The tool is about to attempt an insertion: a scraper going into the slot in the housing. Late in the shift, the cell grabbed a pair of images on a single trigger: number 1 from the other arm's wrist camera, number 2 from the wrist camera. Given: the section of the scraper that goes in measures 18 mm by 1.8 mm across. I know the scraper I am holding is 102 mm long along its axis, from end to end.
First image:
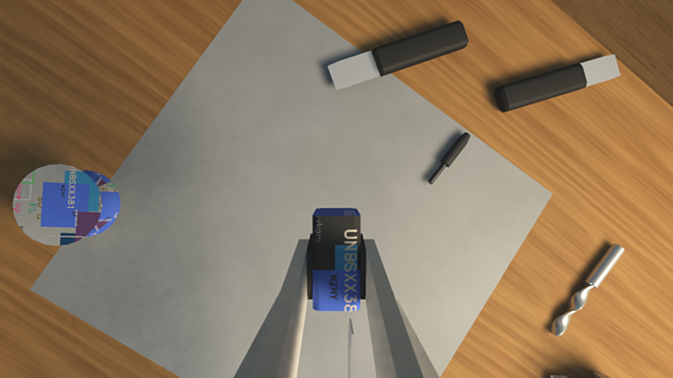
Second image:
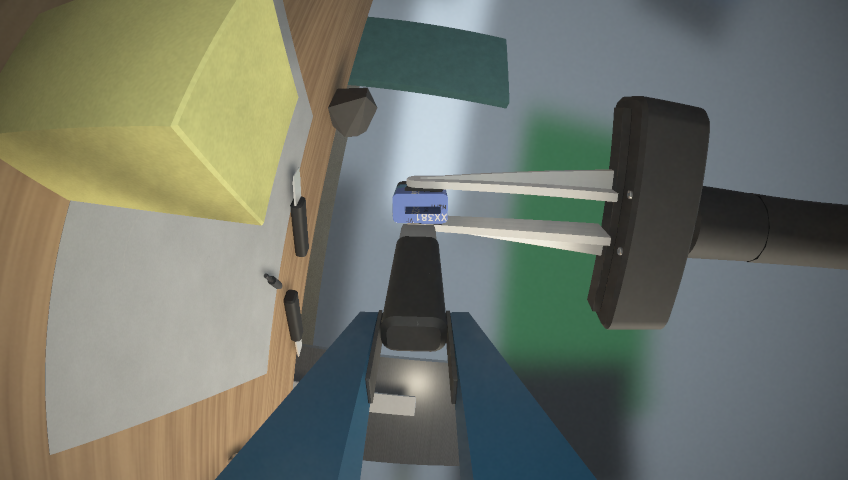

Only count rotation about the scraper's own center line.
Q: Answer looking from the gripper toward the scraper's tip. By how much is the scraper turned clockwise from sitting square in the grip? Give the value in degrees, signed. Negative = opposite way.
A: 2

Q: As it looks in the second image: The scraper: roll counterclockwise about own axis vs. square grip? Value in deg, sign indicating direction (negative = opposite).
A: -2

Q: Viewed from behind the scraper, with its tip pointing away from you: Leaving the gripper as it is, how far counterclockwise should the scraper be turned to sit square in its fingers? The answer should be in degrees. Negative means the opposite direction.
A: 2

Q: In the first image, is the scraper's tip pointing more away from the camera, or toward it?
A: toward
